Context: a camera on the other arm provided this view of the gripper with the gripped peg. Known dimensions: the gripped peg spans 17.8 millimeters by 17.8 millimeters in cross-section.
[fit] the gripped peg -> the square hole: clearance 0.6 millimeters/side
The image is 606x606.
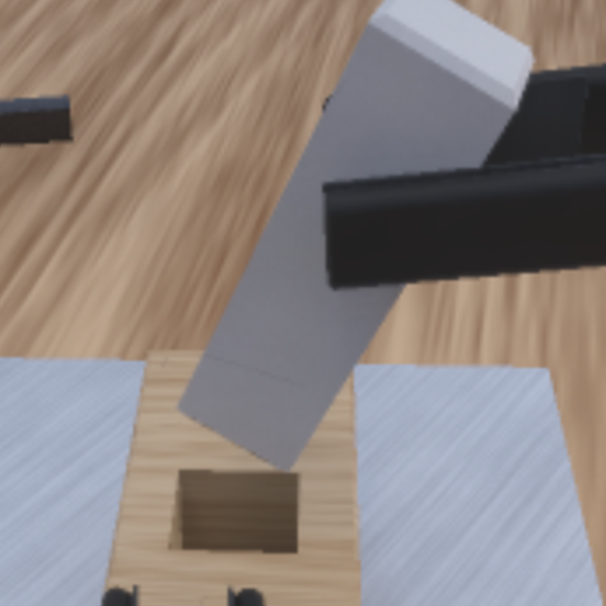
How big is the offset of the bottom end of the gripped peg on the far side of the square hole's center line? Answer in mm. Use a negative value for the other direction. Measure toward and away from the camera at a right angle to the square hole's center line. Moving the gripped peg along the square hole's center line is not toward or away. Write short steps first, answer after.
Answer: Tip at x=246, y=414, square hole at x=235, y=509
Gap along the axis ≈ 15.0 mm
Pushed straight in, it lands at x=245, y=497
Its miss has a component of 12.7 px away from the camera
Scale that way ≈ 4.23 px/mm
Offset = 12.7 / 4.23 = 3.0 mm
Final answer: 3.0
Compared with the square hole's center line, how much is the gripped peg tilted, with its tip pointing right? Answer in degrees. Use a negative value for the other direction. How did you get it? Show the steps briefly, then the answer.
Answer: Tip at x=246, y=414
50 mm back along its center line: x=434, y=80
If it were straight, that would be at x=253, y=35
The difference has a component of 183.0 px right
At about 9.08 px/mm, that's 183.0 / 9.08 = 20.2 mm
Its top leans asin(20.2 / 50) = 24° that way, so its tip points left
Final answer: -24
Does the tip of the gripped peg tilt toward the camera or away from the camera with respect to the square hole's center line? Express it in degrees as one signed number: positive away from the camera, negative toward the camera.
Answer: 2
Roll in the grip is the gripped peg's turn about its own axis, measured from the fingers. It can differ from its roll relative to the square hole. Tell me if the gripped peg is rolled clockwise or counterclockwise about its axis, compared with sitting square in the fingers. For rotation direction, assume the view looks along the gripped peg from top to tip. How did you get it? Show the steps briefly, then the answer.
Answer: Across its tip, its midline runs from x=200, y=388 to x=293, y=441
Square in the fingers, that would run from x=197, y=395 to x=295, y=434
So it's rolled about 14° clockwise
Final answer: clockwise
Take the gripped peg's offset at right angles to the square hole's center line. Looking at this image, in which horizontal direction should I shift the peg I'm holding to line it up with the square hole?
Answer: To the left.
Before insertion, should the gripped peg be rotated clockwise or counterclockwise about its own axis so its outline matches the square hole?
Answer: counterclockwise
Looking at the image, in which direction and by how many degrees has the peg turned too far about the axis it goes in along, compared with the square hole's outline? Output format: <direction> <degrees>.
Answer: clockwise 15
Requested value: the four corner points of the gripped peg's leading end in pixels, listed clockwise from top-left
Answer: x=216, y=362, x=306, y=414, x=279, y=470, x=183, y=414
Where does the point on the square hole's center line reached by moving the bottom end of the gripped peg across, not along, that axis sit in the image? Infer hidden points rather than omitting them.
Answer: x=236, y=427
